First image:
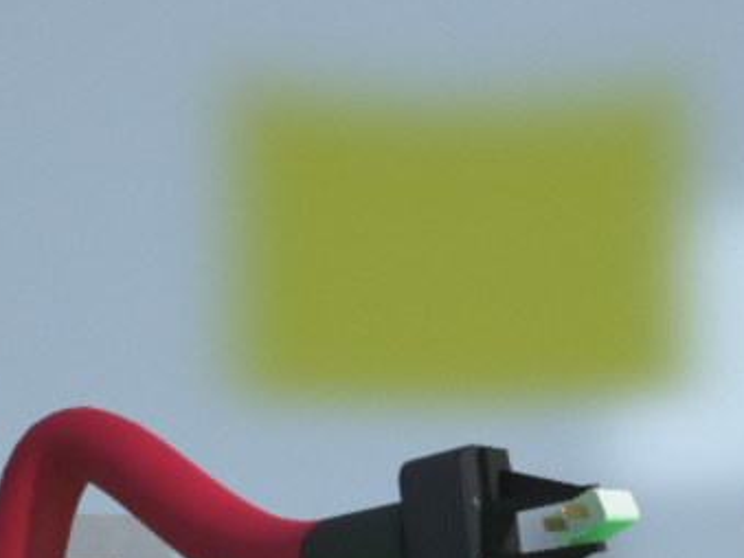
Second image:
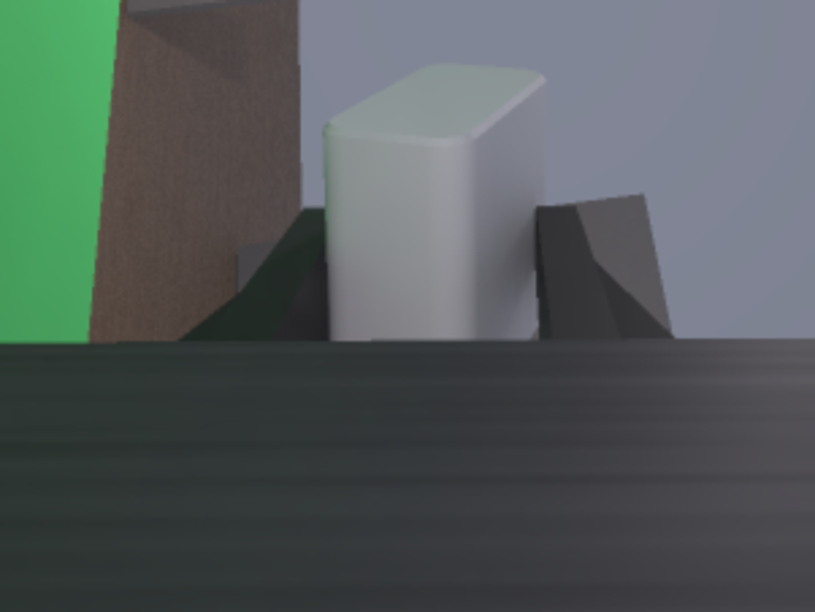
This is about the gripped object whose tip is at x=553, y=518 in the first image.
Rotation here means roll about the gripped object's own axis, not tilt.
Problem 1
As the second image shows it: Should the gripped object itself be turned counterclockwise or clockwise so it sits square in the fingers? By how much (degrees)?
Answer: Counterclockwise, 19°

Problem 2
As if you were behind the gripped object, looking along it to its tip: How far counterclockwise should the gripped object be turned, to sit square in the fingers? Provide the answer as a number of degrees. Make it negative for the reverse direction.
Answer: +19
